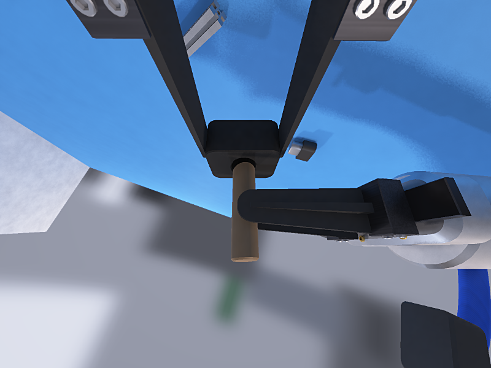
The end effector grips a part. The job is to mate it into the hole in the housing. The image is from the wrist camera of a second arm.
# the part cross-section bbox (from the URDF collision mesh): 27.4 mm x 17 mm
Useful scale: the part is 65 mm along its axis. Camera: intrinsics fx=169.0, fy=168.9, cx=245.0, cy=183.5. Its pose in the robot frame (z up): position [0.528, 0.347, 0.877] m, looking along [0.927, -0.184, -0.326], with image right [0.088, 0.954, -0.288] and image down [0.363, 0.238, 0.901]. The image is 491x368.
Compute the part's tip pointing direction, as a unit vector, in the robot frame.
[0.10, -0.31, -0.94]
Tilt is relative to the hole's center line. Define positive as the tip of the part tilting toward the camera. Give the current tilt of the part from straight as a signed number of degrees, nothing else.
-6
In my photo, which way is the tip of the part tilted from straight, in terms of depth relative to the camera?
Away from the camera
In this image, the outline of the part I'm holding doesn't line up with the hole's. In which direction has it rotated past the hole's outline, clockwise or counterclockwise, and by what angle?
Clockwise, 8°.
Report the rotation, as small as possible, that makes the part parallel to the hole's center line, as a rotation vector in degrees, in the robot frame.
[1, 6, -2]
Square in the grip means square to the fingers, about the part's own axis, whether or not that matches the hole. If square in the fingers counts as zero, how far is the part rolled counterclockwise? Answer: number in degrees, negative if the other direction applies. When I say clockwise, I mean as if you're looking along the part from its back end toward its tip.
-1
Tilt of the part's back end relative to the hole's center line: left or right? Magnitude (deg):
0°
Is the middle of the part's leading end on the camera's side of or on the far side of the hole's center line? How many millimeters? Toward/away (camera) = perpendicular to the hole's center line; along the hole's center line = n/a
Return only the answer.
0.2 mm to the far side
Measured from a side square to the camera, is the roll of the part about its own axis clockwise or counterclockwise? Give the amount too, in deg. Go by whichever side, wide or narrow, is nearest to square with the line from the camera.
8° clockwise
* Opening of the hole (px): (243, 167)
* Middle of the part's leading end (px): (243, 170)
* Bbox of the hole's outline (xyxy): [231, 158, 255, 175]
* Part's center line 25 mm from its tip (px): (244, 200)
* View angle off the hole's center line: 63°
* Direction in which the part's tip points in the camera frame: [-0.01, -0.89, 0.46]
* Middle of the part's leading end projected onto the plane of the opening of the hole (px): (243, 167)
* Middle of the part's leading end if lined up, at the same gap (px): (243, 170)
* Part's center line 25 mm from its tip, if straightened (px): (243, 201)
